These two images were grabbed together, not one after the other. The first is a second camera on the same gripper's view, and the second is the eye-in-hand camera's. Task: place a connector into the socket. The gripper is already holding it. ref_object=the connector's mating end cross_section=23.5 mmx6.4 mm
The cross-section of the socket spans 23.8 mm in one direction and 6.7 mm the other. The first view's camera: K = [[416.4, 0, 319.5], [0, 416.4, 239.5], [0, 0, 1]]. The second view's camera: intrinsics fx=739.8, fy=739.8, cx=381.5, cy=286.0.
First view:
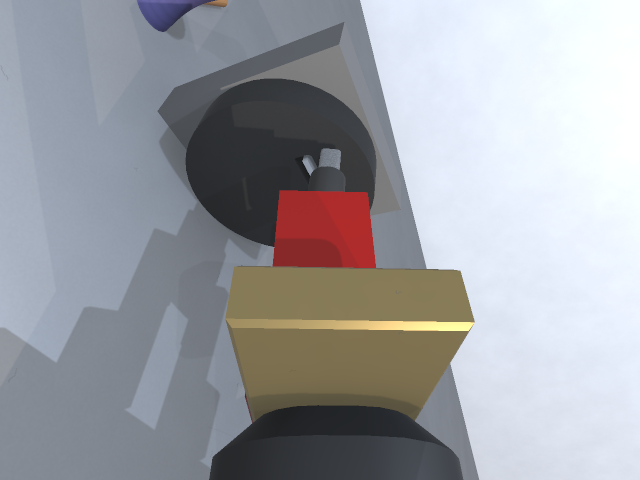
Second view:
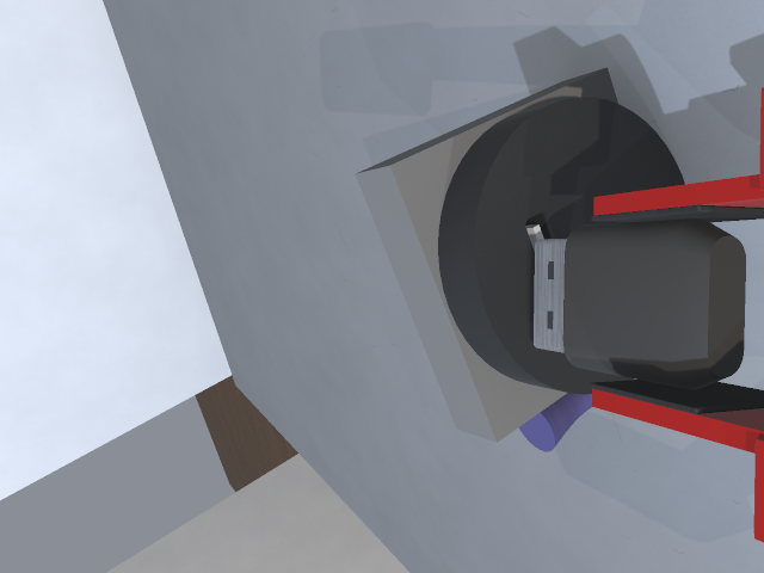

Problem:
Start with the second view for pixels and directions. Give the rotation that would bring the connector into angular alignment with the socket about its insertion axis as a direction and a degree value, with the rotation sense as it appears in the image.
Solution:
anticlockwise 25 deg
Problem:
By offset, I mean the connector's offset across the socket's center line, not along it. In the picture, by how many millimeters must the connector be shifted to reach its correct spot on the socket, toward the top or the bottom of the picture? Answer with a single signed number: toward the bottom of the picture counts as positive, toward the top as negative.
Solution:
-6.5 mm
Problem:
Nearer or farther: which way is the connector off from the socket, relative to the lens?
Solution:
Nearer
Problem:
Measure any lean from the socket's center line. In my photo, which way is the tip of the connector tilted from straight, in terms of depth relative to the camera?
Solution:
Away from the camera
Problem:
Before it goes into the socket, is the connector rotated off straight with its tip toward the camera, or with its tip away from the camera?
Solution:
It's rotated with its tip away from the camera.
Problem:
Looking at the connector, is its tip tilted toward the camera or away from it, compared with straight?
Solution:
away
